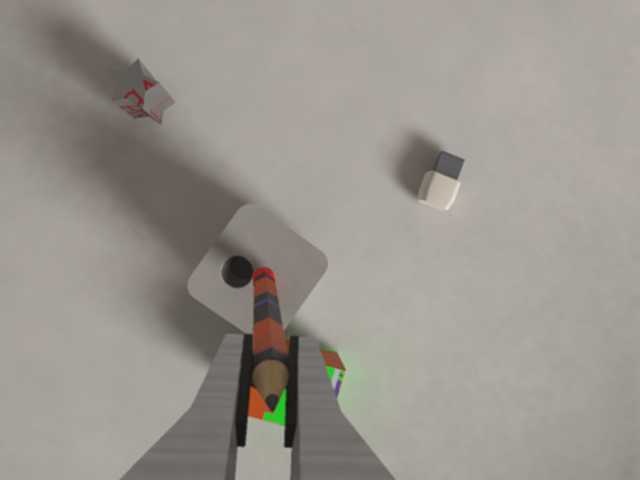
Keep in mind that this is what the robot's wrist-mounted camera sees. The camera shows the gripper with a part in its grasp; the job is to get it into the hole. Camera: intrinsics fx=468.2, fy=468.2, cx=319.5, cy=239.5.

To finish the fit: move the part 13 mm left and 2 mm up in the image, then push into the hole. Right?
Not yet. Tilt the part's tail end 2.5° left and 6.9° up in the image, pivoting on its leading end. Then make that move, and slide it straight in.
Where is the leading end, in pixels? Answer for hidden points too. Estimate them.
(263, 277)
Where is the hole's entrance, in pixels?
(237, 271)
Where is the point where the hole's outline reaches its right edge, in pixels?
(253, 271)
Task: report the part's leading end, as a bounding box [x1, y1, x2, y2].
[255, 268, 272, 285]
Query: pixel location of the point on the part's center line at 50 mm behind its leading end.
(265, 307)
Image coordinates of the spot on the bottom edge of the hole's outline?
(237, 287)
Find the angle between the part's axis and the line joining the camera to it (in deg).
12.8°
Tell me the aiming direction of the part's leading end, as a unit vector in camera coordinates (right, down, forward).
[-0.13, -0.14, 0.98]
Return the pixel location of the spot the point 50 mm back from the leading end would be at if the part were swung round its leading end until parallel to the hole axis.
(259, 291)
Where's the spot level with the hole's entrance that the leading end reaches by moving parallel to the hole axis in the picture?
(264, 276)
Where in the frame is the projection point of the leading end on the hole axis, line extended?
(236, 272)
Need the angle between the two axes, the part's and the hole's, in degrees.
7.4°
